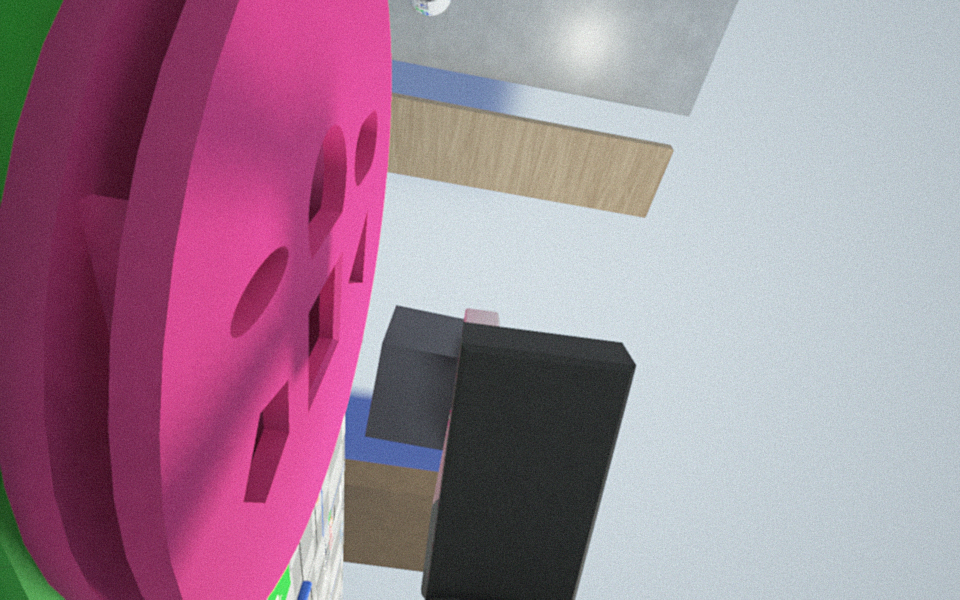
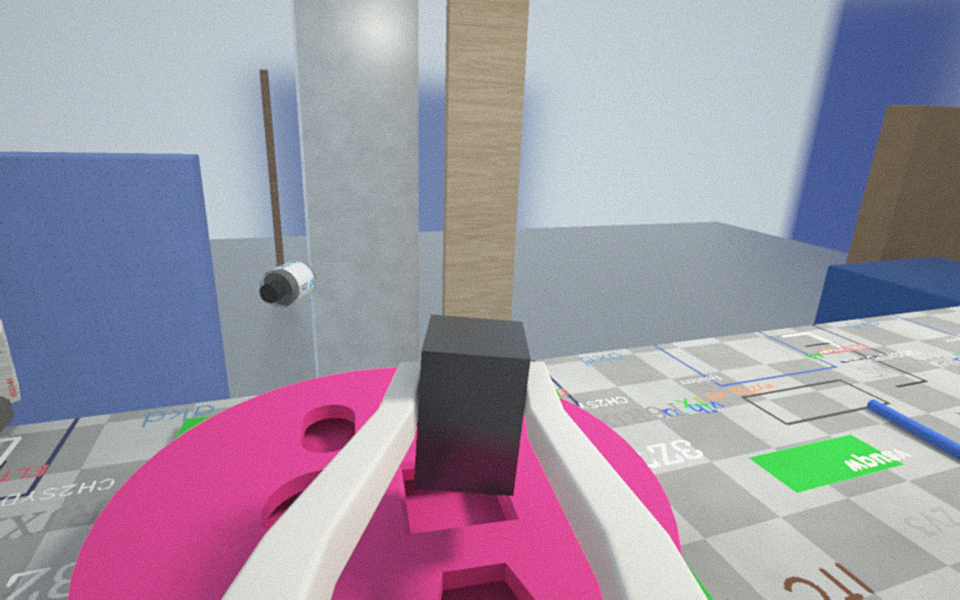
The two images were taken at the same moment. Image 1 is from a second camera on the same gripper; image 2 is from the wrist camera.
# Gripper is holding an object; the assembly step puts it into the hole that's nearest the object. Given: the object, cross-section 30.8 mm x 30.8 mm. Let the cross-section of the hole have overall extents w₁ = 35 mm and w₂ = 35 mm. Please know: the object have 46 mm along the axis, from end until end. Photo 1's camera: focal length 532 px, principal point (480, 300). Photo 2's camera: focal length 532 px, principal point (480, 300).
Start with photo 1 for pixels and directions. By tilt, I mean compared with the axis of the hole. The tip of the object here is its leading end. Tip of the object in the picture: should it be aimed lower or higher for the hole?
lower
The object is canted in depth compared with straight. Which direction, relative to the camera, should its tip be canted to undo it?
Away from the camera
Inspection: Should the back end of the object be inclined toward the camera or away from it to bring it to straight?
The back end should be inclined 2° toward the camera.
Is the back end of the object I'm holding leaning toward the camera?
No.
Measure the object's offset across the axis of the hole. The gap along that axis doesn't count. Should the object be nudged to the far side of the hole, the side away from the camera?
Yes
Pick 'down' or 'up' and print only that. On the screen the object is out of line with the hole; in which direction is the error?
down
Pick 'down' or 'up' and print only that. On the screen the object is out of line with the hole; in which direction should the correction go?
up
